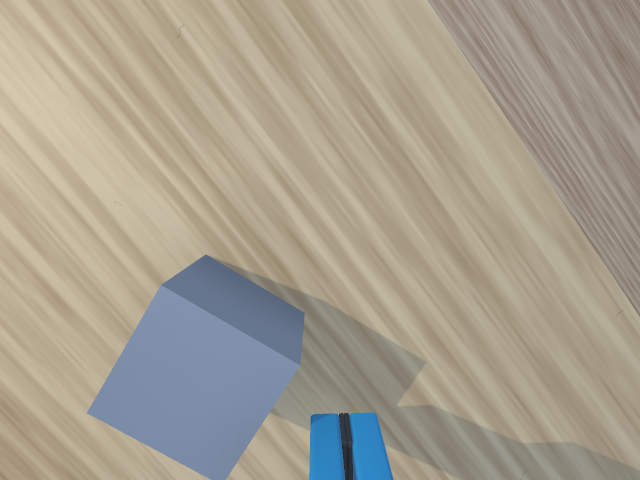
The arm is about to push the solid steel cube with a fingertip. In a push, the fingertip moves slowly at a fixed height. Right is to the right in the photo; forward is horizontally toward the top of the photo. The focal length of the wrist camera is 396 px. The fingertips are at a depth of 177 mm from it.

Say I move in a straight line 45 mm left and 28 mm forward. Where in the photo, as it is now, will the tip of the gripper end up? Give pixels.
[239, 375]

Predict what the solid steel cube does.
It slides along with almost no turn.

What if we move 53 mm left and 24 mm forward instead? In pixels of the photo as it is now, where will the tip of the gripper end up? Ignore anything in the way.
[223, 383]

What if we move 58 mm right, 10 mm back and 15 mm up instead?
[486, 478]
